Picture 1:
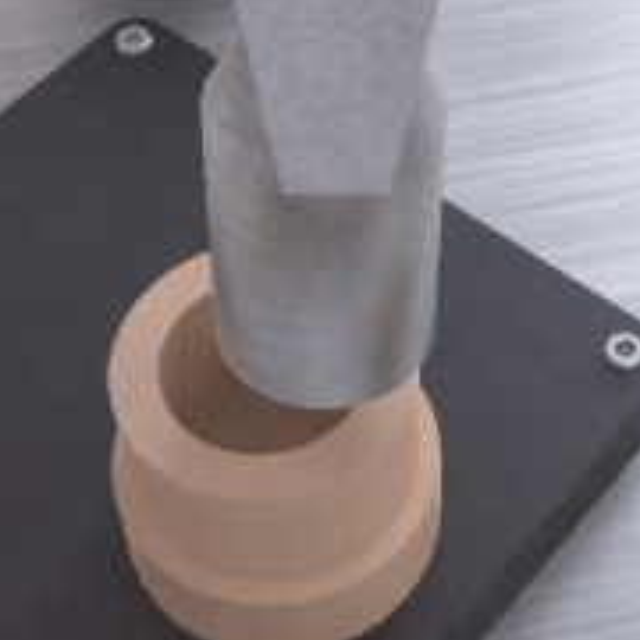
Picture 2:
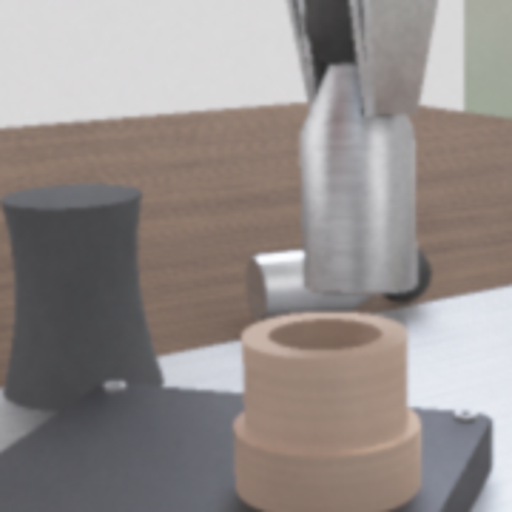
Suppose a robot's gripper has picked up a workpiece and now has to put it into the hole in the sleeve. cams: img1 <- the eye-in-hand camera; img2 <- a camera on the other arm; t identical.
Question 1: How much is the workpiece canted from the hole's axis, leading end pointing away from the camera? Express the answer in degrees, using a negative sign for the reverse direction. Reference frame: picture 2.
-7
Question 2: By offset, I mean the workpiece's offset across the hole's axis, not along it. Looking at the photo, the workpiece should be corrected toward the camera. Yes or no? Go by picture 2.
Yes
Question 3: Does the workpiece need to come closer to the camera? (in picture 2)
Yes.
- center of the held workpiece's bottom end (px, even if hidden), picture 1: [324, 326]
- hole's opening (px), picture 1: [263, 362]
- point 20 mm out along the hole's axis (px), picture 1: [245, 231]
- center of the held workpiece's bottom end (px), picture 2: [360, 288]
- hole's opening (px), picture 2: [324, 333]
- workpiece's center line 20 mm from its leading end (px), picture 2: [357, 173]
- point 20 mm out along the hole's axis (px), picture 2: [322, 221]
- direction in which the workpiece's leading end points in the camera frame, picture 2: [0.02, 0.99, 0.11]
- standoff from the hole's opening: 8 mm
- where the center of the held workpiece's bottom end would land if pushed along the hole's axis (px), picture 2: [360, 331]
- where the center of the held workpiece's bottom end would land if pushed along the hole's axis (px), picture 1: [329, 374]
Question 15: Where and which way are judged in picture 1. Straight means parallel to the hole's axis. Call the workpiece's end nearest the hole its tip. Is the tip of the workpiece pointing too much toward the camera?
Yes
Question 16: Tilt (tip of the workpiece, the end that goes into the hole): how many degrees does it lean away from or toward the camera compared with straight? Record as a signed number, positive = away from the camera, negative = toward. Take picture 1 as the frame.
-6°
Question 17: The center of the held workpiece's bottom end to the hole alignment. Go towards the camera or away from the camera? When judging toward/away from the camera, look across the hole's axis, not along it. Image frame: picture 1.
away
